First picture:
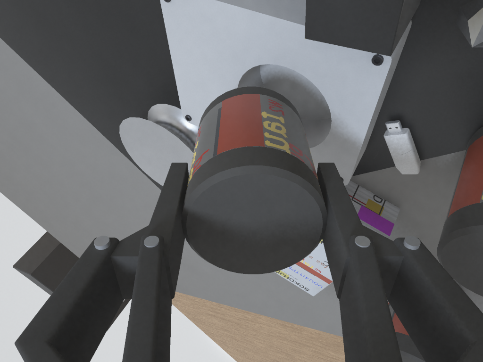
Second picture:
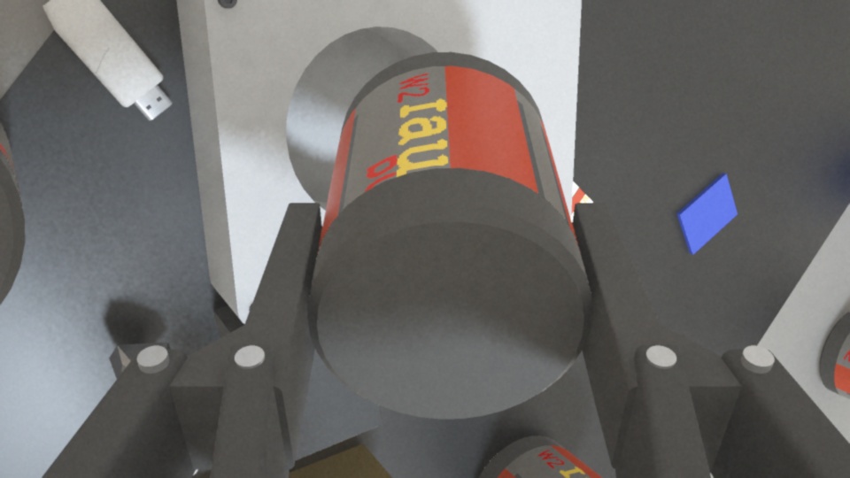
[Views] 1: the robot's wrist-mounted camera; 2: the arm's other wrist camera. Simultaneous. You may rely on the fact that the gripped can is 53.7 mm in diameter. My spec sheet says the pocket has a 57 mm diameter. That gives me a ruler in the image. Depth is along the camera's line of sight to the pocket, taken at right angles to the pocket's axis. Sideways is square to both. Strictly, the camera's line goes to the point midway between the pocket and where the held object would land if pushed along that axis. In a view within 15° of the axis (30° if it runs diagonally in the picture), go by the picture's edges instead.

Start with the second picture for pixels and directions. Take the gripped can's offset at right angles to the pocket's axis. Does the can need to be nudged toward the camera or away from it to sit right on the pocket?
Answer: Toward it

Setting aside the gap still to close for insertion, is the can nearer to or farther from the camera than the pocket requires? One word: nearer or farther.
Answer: farther

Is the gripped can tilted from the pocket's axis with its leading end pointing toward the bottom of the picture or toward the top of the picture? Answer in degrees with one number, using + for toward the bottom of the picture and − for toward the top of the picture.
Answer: -27

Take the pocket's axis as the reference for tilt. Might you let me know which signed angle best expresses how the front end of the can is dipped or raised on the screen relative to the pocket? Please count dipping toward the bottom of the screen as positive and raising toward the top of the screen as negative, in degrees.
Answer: -27°

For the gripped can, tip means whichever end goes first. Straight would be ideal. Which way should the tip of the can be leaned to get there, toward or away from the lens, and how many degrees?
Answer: Toward the lens, 22°

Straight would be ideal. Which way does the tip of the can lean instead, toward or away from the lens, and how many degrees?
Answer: Away from the lens, 22°
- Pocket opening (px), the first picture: [281, 110]
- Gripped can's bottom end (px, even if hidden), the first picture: [250, 134]
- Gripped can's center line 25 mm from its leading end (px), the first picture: [251, 160]
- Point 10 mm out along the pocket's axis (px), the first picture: [273, 121]
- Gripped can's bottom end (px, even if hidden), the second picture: [442, 146]
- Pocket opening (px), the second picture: [380, 129]
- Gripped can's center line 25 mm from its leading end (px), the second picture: [444, 197]
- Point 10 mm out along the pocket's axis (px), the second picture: [396, 134]
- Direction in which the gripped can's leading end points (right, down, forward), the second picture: [0.00, -0.59, 0.81]
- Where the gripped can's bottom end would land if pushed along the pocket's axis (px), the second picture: [398, 131]
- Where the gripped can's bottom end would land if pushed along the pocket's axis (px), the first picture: [272, 105]

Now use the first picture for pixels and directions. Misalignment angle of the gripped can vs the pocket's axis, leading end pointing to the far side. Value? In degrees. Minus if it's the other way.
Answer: +29

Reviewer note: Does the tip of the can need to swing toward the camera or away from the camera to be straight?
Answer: The tip needs to swing 29° toward the camera.

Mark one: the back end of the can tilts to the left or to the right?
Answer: right
